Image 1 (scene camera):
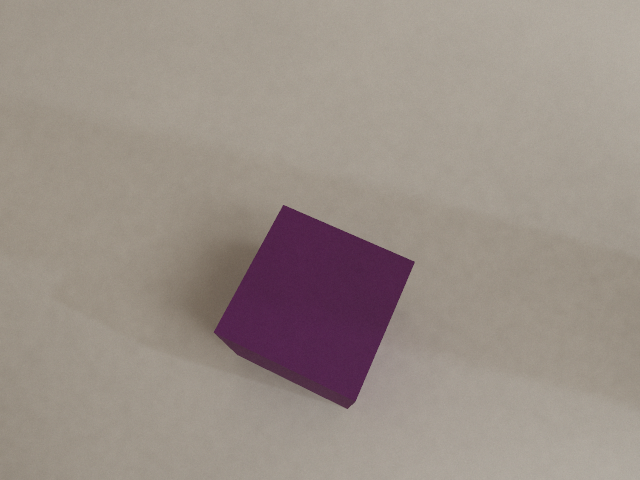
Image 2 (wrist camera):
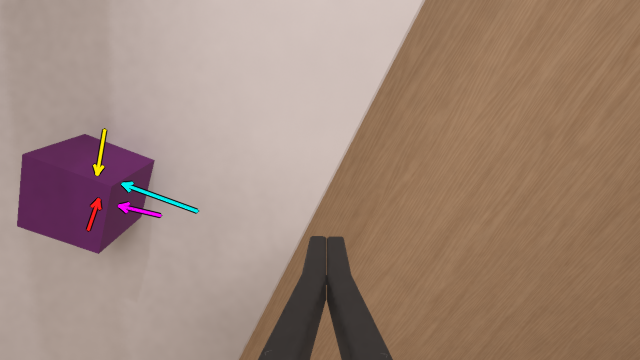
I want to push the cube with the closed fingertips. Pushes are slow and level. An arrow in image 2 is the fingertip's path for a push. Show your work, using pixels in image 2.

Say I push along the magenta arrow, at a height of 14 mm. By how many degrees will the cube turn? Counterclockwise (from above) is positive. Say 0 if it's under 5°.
Center of mass: (91, 190)
Path: (159, 215) to (119, 206)
Looking along the push, its line passes 15 mm left of the center of mass.
Pushing on the left turns it clockwise.
Answer: -23
